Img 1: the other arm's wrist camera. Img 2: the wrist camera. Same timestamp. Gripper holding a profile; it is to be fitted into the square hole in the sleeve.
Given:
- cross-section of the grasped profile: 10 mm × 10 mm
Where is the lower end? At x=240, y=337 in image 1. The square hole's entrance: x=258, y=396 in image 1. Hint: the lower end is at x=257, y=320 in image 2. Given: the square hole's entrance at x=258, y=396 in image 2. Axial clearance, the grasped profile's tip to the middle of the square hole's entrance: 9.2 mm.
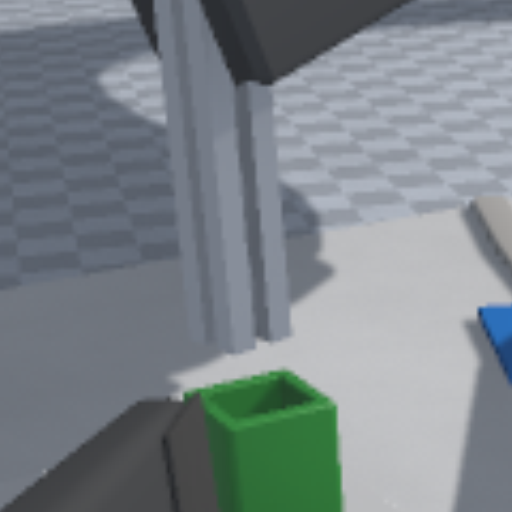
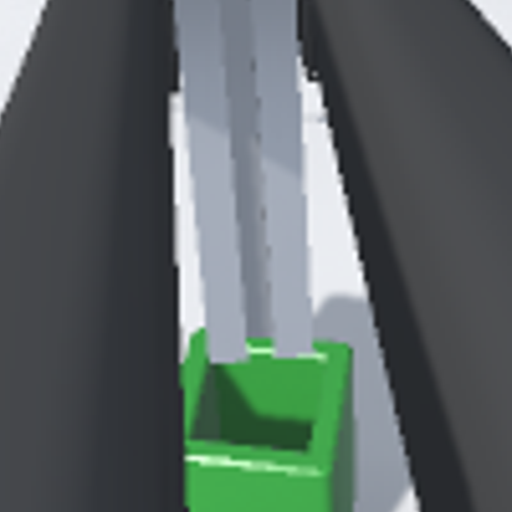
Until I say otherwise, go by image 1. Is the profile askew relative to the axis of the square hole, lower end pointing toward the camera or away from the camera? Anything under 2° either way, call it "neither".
neither
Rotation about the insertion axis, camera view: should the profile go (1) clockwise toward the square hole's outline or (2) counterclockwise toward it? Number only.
1
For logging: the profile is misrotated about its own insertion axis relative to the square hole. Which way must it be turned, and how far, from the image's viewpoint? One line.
clockwise 14 degrees
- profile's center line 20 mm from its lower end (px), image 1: x=227, y=197
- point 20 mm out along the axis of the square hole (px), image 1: x=245, y=261
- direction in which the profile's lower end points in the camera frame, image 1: [0.02, 0.91, 0.41]
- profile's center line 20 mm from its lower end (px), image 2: x=246, y=171
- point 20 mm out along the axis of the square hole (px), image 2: x=247, y=255
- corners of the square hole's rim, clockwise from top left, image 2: x=212, y=345, x=325, y=357, x=308, y=450, x=189, y=436
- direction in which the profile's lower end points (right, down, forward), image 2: [0.08, 0.79, 0.61]
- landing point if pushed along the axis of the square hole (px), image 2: x=262, y=383
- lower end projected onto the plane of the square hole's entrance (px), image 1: x=246, y=399
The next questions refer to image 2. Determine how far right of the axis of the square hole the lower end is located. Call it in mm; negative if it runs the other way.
0
